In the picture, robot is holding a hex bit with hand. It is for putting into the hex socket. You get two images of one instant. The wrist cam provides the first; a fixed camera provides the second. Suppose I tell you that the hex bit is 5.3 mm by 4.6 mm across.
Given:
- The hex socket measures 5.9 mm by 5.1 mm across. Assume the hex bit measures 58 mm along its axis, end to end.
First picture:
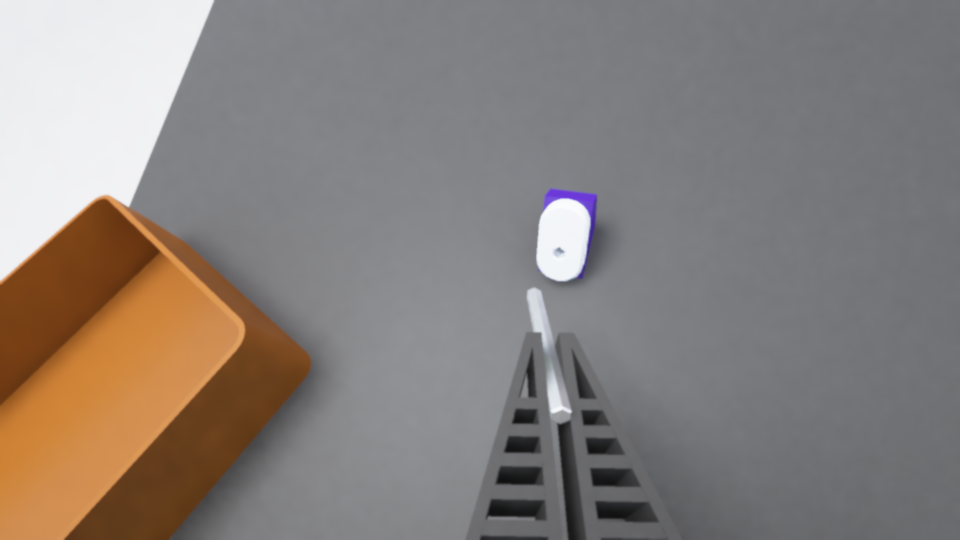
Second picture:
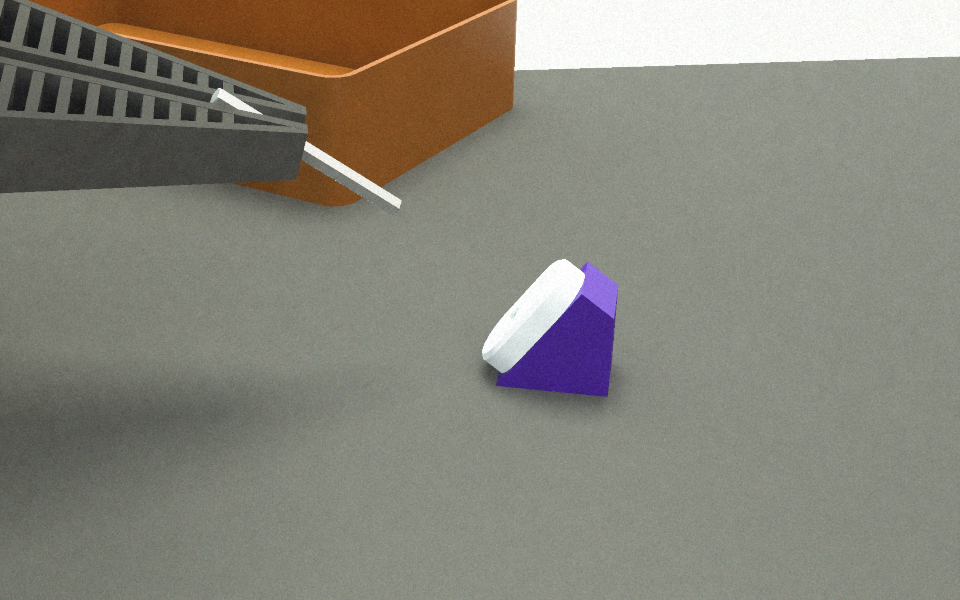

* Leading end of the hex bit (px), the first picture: [533, 293]
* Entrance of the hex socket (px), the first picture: [559, 253]
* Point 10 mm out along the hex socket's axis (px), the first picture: [554, 263]
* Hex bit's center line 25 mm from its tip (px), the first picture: [542, 334]
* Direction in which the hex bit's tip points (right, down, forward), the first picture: [0.01, -0.43, 0.90]
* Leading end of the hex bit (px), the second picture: [396, 207]
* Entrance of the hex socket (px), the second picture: [511, 316]
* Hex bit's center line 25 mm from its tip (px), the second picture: [321, 161]
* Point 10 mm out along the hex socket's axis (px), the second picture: [483, 294]
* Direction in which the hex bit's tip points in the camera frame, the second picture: [0.75, 0.45, 0.49]
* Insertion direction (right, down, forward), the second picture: [0.78, 0.60, 0.17]
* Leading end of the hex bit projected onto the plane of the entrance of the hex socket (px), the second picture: [522, 304]
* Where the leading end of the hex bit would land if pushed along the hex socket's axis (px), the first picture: [559, 243]
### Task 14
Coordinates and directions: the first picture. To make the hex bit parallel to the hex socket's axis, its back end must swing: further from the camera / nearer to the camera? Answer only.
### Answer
Further
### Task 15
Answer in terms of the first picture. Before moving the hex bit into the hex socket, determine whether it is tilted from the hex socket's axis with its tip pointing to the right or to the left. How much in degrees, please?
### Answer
18° left
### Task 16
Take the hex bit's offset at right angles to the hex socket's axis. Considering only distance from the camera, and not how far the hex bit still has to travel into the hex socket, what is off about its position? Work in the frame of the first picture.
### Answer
It is too close to the camera
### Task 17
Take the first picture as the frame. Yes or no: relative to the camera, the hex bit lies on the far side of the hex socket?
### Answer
No
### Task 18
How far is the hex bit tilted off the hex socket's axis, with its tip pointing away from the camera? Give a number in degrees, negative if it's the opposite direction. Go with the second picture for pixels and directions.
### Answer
20
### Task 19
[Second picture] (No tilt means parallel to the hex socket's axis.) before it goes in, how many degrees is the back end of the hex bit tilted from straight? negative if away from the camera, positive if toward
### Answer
+20°
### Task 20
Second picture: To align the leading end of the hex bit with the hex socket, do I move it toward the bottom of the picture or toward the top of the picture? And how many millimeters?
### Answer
4.5 mm down
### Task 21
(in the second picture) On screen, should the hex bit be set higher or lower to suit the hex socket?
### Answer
lower
